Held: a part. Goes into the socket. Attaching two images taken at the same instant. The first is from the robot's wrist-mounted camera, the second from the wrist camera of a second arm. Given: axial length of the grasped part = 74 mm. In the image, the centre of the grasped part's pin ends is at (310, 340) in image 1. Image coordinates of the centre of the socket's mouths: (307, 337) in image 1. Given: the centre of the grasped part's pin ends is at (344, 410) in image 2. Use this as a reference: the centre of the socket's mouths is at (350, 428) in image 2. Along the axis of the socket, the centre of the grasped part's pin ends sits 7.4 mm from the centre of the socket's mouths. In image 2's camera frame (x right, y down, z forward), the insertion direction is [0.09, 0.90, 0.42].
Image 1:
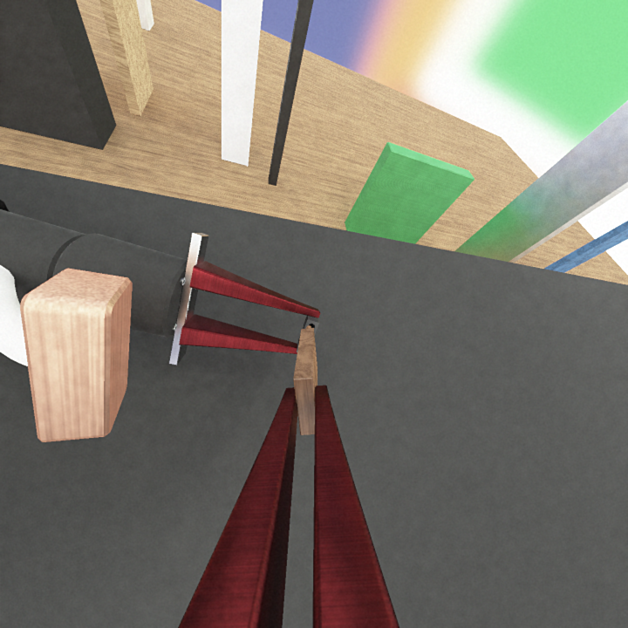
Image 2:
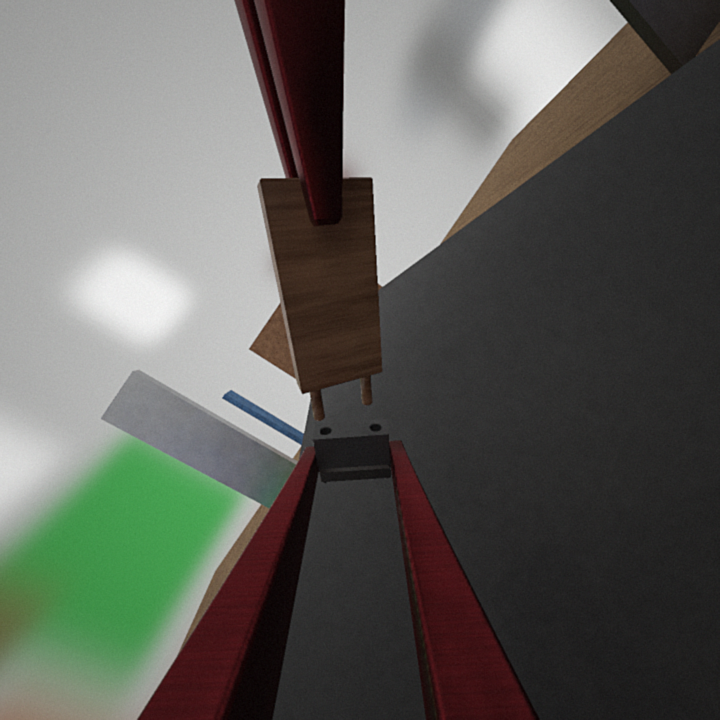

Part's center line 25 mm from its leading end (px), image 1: (309, 356)
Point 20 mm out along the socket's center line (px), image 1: (306, 349)
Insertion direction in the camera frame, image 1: [0.00, -0.29, 0.96]
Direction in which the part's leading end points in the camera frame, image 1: [0.01, -0.30, 0.96]
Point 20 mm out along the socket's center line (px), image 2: (344, 383)
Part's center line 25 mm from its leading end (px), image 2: (336, 350)
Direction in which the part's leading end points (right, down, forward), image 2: [0.08, 0.90, 0.42]
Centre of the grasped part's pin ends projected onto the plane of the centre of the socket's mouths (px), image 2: (346, 426)
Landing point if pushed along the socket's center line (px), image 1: (310, 336)

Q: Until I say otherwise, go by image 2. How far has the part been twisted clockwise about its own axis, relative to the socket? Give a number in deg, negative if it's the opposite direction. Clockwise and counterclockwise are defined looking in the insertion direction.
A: -23

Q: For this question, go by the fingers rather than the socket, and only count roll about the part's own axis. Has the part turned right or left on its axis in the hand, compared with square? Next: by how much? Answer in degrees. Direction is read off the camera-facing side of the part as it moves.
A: 0°

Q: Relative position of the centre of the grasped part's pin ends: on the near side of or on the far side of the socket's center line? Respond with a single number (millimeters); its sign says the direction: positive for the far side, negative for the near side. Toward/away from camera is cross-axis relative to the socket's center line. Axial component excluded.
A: 1.9

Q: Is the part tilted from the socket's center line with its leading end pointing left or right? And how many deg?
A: 0°

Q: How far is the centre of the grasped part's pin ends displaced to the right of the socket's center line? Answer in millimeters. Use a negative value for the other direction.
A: -1.5

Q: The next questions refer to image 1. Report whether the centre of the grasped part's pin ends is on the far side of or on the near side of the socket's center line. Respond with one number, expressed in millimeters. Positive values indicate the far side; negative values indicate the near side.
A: -1.2
